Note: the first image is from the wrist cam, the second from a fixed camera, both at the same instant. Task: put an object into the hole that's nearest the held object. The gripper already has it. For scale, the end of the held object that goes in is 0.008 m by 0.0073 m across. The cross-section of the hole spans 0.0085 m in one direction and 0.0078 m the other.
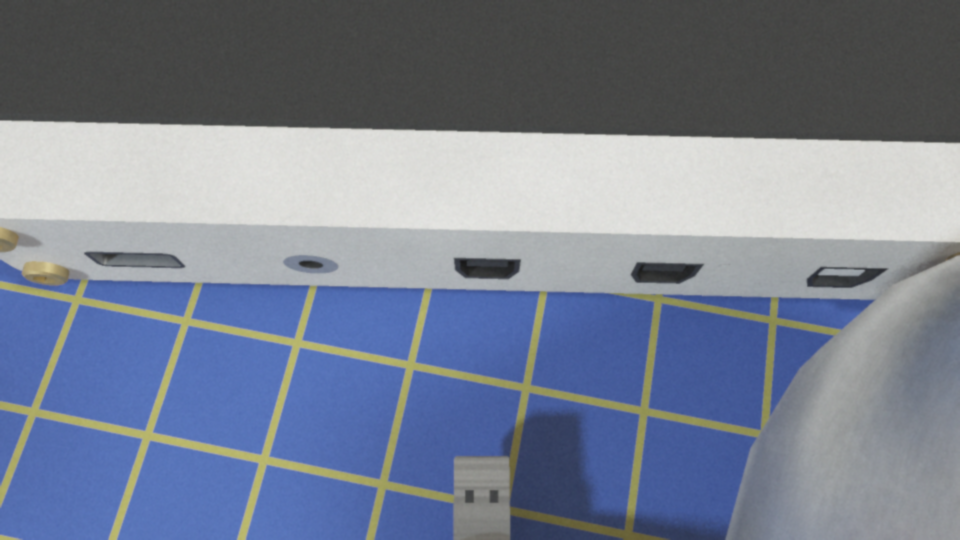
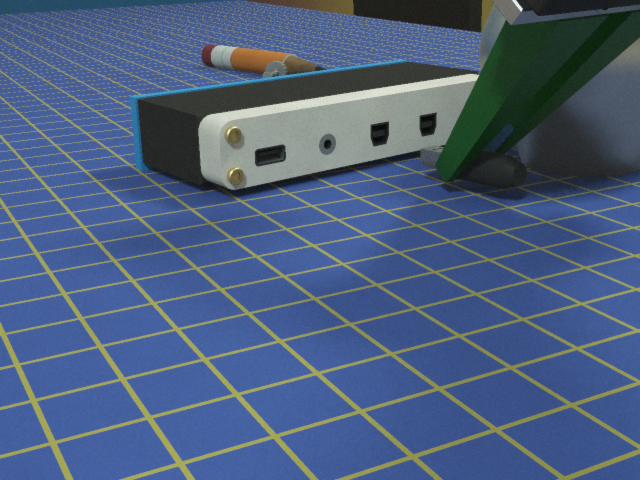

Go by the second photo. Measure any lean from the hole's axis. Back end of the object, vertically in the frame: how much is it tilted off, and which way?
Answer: 2°, up

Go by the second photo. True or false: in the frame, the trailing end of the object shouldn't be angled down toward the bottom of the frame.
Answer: False

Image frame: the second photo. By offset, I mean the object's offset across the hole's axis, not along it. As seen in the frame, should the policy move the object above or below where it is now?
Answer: Above

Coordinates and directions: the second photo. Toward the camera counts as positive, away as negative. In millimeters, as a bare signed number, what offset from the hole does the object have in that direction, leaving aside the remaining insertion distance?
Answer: -1
